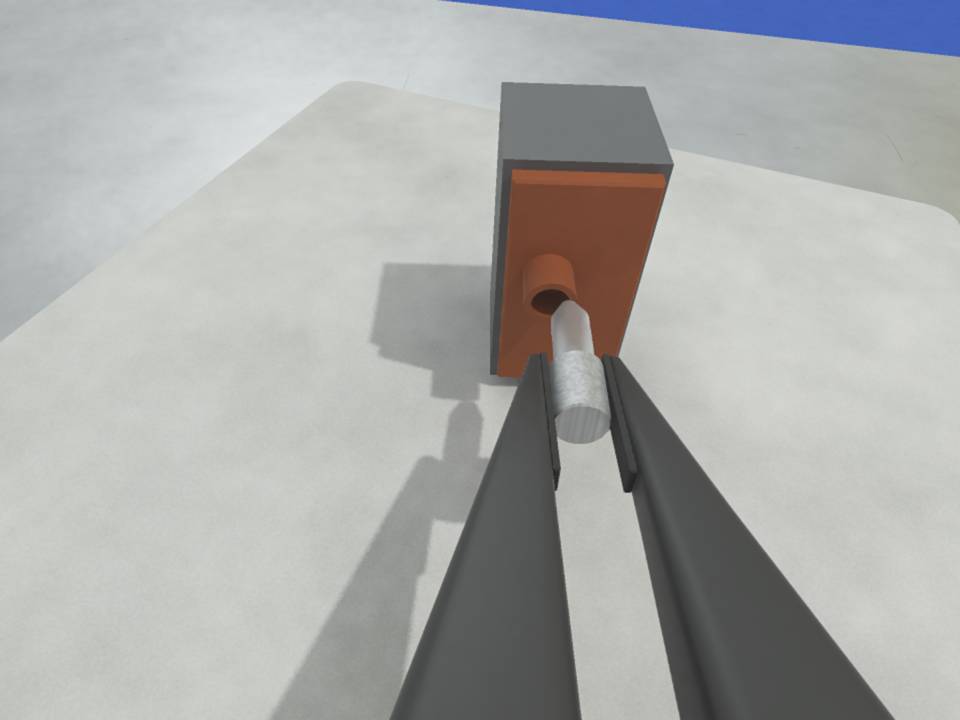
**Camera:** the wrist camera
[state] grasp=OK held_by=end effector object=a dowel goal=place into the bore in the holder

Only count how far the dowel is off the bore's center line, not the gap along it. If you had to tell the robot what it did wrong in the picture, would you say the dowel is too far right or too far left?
I'd say it's too far right.
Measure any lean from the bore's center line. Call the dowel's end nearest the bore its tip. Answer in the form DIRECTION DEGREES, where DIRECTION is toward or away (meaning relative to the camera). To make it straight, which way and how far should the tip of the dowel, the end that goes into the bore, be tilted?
toward 6
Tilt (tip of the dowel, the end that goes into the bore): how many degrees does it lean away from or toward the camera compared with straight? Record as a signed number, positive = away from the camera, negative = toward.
6°
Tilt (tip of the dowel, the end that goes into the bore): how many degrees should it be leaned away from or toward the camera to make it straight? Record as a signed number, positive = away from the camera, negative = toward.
-6°
